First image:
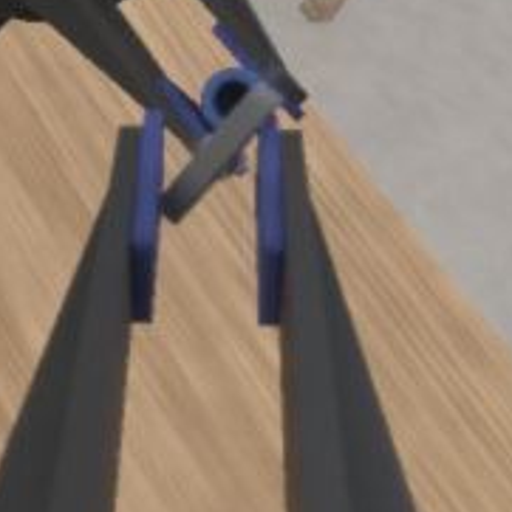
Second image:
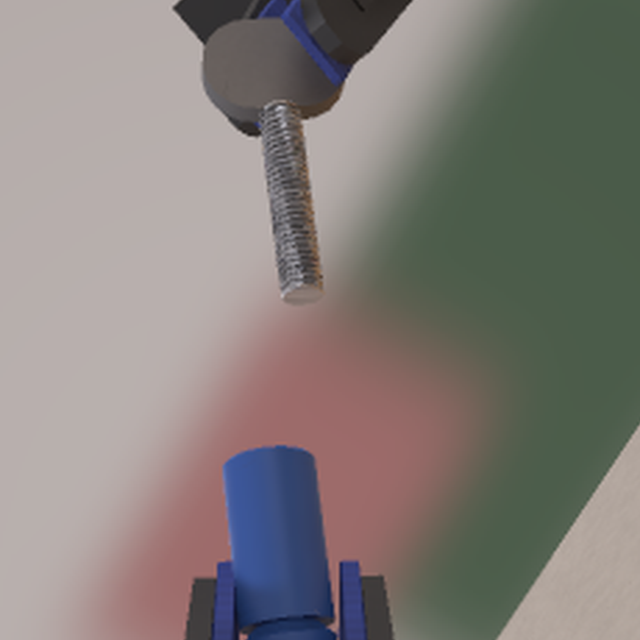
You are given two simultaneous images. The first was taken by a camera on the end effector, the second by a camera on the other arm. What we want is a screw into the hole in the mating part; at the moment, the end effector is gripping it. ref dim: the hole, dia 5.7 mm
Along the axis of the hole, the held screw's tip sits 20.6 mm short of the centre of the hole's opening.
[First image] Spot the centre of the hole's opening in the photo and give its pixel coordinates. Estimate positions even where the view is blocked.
[233, 100]

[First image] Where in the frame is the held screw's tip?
[227, 157]

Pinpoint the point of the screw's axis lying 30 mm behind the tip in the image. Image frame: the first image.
[218, 153]

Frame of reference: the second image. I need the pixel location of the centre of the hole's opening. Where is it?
[268, 460]

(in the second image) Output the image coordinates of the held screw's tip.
[302, 296]

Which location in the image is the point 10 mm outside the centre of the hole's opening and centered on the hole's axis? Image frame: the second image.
[257, 370]

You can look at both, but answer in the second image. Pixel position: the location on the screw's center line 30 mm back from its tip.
[273, 63]

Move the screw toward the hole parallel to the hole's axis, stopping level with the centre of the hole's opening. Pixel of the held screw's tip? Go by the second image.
[325, 471]

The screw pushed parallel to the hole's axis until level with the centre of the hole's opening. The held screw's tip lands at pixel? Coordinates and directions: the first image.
[231, 159]

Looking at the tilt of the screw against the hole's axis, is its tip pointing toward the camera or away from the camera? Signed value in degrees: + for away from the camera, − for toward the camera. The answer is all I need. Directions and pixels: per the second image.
0

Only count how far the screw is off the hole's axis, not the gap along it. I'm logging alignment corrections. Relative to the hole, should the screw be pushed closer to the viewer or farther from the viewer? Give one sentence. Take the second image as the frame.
It should be pushed closer to the viewer.

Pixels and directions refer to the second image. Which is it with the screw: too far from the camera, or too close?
Too far from the camera, 6.0 mm.

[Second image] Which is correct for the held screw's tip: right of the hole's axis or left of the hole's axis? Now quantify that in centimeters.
right, 0.58 cm

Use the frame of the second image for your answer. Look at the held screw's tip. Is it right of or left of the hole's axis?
right

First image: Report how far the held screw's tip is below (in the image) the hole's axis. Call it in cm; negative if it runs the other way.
0.84

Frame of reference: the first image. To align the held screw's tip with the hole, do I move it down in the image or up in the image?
up
